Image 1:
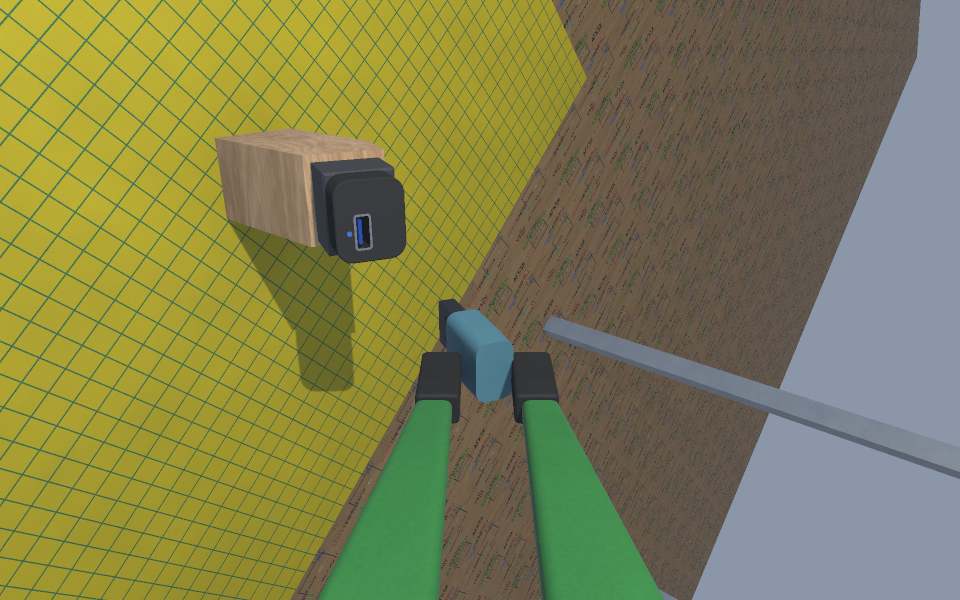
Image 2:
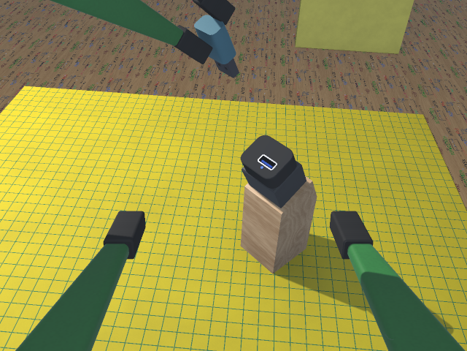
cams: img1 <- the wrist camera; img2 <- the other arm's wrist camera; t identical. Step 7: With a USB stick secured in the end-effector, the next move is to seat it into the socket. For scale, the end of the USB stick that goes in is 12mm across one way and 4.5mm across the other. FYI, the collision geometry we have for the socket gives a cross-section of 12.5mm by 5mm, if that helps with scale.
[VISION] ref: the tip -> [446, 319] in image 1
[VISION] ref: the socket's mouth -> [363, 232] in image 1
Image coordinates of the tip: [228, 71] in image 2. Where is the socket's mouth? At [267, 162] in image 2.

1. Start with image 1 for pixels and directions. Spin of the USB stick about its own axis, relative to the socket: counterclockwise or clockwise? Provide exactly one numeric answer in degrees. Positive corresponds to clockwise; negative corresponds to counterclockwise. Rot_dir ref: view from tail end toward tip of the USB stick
0

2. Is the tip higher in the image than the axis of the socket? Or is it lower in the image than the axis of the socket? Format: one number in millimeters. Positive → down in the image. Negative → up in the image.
0.0
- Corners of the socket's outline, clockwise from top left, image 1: [355, 217], [368, 215], [370, 247], [357, 248]
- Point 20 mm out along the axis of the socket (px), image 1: [377, 247]
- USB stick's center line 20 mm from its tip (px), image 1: [475, 351]
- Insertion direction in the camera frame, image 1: [-0.40, -0.35, 0.85]
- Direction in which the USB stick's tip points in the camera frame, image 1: [-0.39, -0.35, 0.85]
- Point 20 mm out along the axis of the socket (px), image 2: [260, 145]
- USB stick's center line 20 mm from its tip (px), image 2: [216, 42]
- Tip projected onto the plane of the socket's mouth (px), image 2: [267, 162]
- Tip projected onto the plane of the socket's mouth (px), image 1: [363, 232]
